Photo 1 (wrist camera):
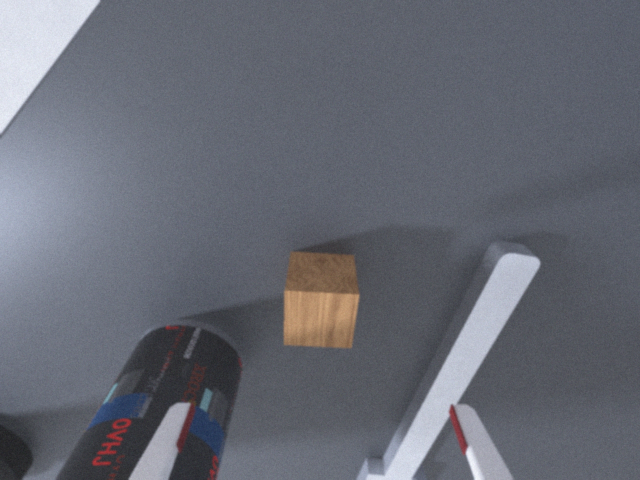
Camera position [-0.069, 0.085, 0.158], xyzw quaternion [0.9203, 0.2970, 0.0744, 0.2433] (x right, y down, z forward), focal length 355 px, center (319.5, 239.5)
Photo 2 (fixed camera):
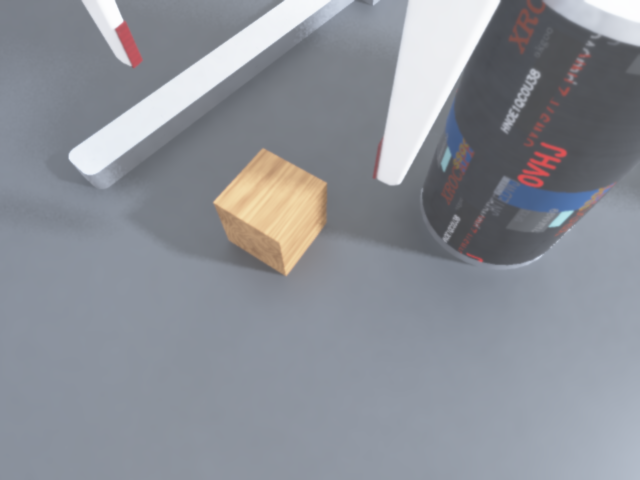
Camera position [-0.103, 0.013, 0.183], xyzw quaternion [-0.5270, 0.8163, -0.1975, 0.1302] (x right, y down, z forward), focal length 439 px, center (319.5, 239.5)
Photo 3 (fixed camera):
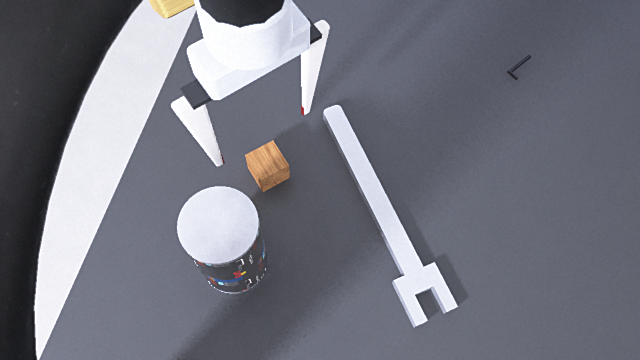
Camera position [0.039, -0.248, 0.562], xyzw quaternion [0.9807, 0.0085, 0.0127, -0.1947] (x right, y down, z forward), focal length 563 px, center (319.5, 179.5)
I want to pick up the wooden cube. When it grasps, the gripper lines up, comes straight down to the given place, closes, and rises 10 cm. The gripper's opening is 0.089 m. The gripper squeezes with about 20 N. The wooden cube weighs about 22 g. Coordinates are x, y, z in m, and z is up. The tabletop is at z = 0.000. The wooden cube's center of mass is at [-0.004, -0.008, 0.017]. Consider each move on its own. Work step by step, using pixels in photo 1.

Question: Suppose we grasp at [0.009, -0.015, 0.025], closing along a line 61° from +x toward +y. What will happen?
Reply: Open fingertips: [256, 355] and [417, 299]
Their height above the table: 0.025 m
Way in: clear.
The fingers overlap it by 0.008 m from their tips.
They meet a corner or a slope.
That's too steep for friction to hold.
Answer: It slips out as the fingers close.

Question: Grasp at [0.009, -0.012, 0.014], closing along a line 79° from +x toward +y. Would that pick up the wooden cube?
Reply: Open fingertips: [277, 352] and [403, 261]
Their height above the table: 0.014 m
Way in: clear.
The fingers overlap it by 0.019 m from their tips.
They meet a corner or a slope.
That's too steep for friction to hold.
Answer: No
